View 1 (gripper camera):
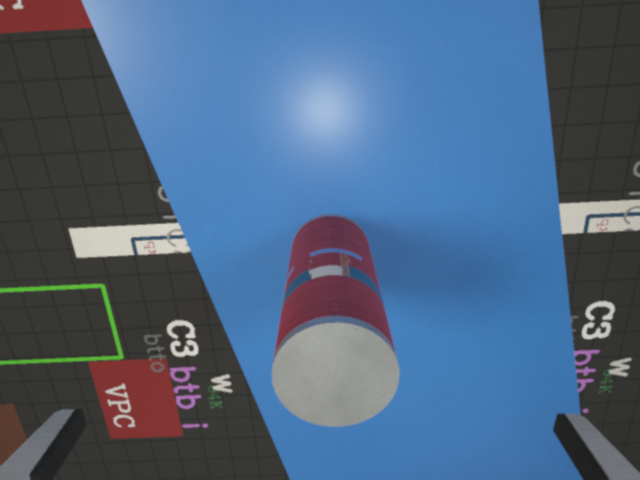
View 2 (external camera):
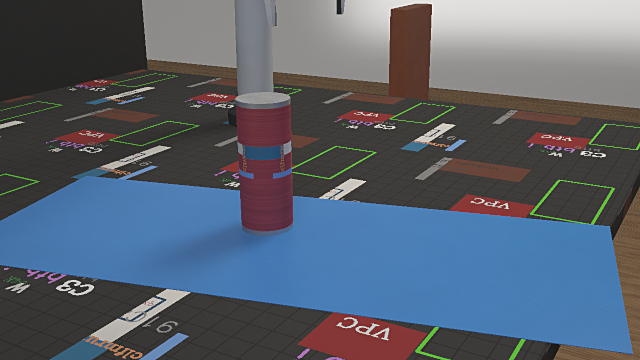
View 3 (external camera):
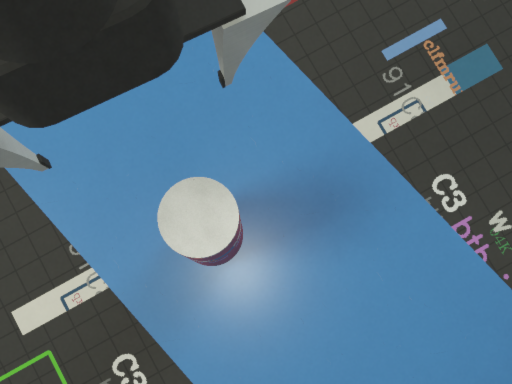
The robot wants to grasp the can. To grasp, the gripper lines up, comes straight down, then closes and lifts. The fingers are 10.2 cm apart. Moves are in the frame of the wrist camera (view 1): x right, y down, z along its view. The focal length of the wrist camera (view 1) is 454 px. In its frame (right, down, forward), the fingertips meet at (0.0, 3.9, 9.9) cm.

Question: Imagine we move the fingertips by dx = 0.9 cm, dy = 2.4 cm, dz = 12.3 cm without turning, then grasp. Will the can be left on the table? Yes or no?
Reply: Yes

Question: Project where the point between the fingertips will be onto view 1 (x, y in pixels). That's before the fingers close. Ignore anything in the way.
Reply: (337, 369)

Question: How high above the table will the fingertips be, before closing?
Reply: 10.6 cm
